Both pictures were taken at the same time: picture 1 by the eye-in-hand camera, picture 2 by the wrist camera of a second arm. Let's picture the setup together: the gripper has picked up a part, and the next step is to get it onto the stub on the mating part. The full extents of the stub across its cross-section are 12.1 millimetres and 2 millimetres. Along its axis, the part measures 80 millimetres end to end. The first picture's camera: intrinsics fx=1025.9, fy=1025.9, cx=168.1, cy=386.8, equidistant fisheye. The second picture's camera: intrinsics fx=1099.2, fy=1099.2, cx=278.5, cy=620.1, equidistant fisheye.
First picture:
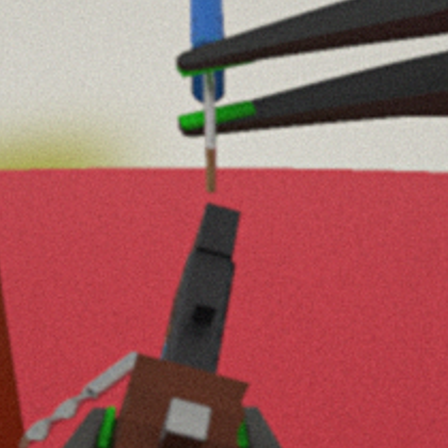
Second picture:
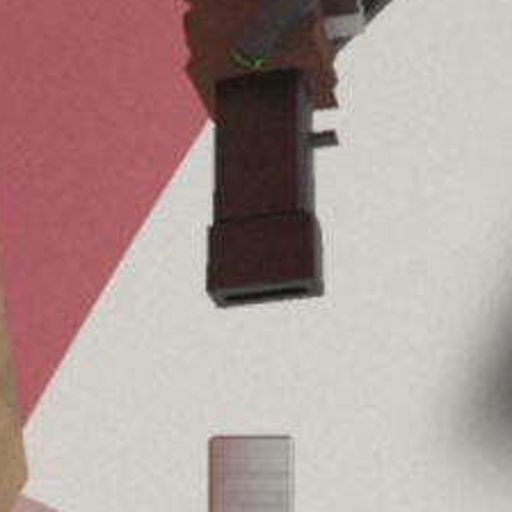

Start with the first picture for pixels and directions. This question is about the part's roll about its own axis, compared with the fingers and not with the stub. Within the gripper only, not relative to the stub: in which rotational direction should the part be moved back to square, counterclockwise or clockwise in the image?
Counterclockwise
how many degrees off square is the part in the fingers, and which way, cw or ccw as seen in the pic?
14° cw
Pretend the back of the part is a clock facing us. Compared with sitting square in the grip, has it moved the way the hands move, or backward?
It has moved the way the hands move, 14°.
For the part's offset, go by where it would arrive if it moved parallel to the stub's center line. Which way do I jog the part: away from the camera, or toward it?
away
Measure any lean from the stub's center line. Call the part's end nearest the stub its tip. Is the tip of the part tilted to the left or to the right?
The tip is tilted to the right.
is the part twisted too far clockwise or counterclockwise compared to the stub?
clockwise
